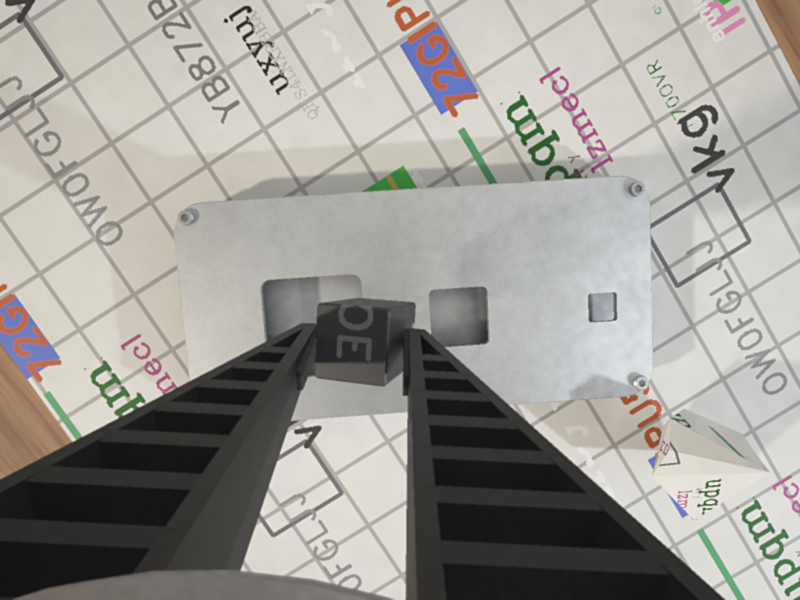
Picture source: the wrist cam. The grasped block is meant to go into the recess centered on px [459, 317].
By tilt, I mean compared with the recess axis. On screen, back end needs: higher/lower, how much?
Lower, 2°

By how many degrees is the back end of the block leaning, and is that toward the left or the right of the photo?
17°, toward the left.

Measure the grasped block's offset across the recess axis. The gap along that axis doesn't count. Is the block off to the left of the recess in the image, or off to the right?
It's off to the left.

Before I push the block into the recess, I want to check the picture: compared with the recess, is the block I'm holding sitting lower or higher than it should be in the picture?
lower

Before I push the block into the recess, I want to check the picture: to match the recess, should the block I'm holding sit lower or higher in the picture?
higher

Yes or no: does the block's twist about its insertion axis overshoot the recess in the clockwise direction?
Yes
